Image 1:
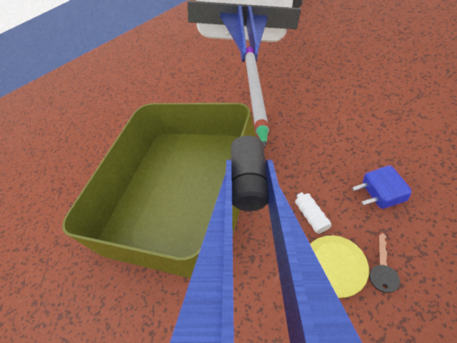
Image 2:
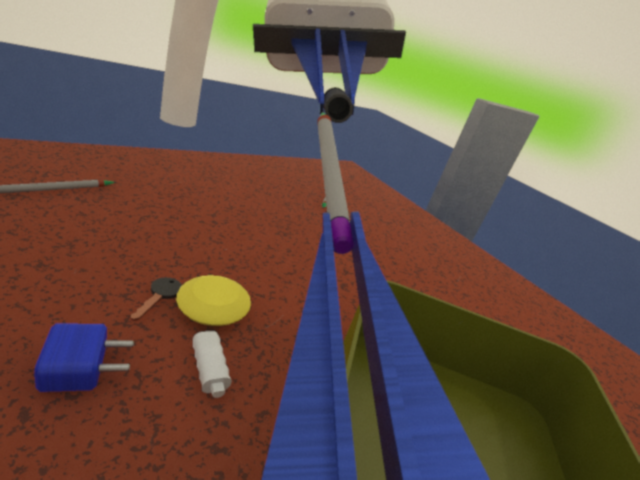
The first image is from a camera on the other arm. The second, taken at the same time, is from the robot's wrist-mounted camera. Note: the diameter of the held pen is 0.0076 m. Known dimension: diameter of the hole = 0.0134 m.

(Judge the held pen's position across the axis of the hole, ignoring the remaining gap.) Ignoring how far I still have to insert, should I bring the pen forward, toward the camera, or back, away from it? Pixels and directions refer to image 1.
I should bring it forward.
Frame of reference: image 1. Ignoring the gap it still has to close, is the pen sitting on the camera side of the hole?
No
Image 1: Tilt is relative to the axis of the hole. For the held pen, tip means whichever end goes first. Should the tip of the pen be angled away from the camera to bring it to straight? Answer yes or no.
yes
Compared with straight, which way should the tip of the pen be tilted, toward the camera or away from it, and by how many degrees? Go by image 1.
Away from the camera, 9°
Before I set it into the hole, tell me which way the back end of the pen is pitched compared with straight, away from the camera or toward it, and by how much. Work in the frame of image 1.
Away from the camera by 9°
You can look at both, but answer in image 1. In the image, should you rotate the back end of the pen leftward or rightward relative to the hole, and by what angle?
Rightward, 2°
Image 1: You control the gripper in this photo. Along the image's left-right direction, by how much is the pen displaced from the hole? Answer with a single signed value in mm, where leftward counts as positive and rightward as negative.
-9 mm
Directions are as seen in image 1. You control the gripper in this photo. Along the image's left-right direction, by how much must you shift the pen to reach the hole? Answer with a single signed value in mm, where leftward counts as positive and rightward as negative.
+9 mm
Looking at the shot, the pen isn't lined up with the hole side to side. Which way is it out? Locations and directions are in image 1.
Right
